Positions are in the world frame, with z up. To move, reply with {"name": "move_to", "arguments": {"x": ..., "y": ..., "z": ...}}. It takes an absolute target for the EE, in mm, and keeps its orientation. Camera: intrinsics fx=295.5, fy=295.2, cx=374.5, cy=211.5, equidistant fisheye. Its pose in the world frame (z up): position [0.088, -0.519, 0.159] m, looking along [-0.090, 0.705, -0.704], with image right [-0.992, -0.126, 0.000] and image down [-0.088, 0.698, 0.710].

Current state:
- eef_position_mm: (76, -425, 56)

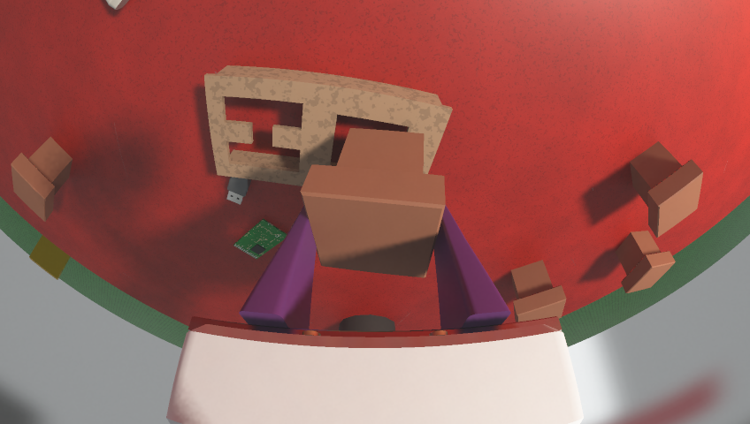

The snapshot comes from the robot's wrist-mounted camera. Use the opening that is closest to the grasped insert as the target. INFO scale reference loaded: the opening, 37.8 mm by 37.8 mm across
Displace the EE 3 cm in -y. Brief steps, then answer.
Now at (76, -425, 56)
Move by (0, -30, 0)
x: 76 + 0 = 76
y: -425 - 30 = -455
z: 56 + 0 = 56
Final answer: {"name": "move_to", "arguments": {"x": 76, "y": -455, "z": 56}}
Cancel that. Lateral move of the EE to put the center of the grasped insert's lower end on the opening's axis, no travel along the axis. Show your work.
Now at (76, -425, 56)
Move by (11, -1, 0)
x: 76 + 11 = 87
y: -425 - 1 = -426
z: 56 + 0 = 56
Final answer: {"name": "move_to", "arguments": {"x": 87, "y": -426, "z": 56}}
